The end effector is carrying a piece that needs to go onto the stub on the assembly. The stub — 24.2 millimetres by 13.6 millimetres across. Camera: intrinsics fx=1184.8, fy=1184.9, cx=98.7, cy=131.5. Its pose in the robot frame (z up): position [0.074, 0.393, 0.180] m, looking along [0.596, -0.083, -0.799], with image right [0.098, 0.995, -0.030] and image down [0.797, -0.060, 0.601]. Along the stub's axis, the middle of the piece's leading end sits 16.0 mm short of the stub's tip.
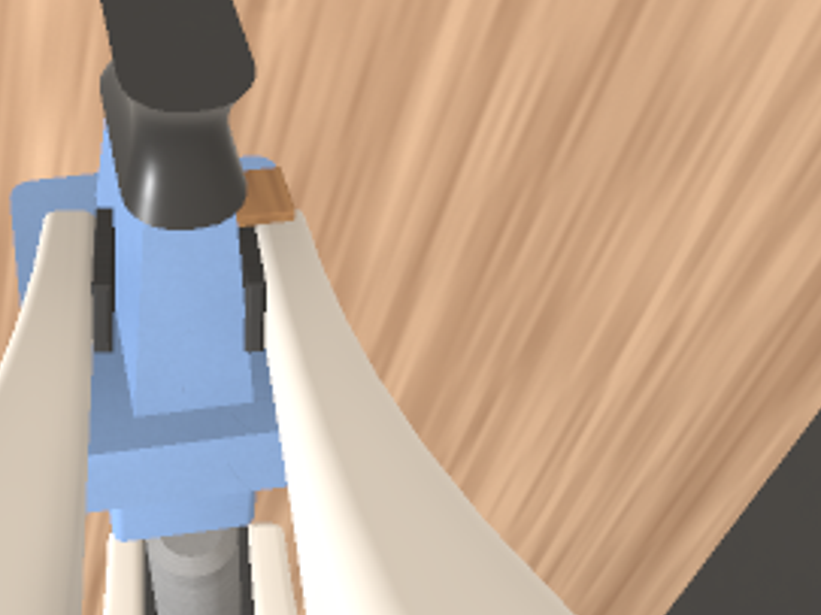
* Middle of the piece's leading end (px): (166, 438)
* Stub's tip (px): (189, 491)
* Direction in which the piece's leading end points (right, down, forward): [0.03, 0.73, 0.68]
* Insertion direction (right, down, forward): [0.10, 0.71, 0.70]
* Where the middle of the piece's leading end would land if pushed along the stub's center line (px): (173, 495)
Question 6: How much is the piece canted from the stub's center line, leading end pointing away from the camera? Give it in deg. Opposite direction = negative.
-1
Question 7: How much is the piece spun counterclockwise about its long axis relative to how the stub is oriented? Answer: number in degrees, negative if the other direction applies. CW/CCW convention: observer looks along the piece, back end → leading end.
8
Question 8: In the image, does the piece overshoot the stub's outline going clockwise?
No.
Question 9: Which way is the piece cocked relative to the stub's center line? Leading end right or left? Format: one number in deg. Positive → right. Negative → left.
-4
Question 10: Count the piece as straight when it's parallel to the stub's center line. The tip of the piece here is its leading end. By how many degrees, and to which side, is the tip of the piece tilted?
4° to the left
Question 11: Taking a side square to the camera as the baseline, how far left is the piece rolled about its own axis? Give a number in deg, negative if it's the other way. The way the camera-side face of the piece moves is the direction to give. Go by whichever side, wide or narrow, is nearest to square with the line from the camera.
-10
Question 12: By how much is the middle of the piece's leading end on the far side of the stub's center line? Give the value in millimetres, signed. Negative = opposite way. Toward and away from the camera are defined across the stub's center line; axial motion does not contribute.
-0.3
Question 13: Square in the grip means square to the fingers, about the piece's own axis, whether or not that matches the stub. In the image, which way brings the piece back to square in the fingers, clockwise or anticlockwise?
clockwise
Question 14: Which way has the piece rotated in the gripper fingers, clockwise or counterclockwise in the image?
Counterclockwise
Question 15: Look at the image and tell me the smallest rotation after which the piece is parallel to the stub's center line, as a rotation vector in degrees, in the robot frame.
[1, 2, 4]
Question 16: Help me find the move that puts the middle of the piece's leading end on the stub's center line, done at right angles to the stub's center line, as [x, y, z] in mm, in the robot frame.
[-0.1, 2.4, -0.5]
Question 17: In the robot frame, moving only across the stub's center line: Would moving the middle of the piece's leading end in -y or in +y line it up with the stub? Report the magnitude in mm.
+y, 2.4 mm
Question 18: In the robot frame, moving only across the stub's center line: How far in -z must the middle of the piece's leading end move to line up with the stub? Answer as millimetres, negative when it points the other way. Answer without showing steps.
0.5
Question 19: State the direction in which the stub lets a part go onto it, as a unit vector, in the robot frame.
[0.99, 0.00, -0.13]
